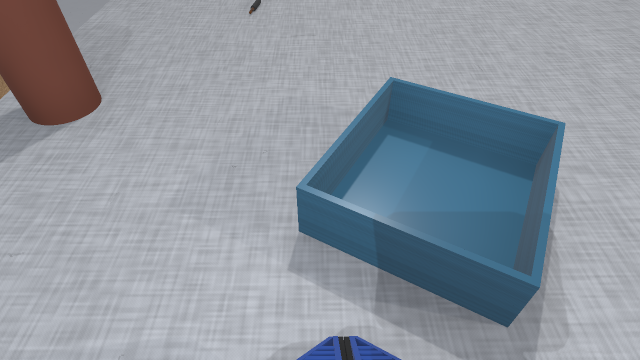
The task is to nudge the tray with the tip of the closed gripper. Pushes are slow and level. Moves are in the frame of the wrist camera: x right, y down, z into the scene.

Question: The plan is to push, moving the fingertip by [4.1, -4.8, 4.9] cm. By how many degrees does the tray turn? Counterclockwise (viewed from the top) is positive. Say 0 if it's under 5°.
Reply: 0

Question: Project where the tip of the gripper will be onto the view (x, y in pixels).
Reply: [415, 222]

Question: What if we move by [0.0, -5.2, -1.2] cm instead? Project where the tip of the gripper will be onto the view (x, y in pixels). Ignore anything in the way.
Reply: [345, 230]

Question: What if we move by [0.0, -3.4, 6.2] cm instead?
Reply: [336, 245]

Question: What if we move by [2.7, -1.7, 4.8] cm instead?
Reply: [389, 282]

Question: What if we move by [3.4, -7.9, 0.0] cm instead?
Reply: [427, 160]

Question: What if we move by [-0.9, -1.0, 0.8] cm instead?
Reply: [321, 324]

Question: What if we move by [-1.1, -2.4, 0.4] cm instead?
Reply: [317, 293]

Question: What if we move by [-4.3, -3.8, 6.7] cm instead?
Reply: [262, 236]
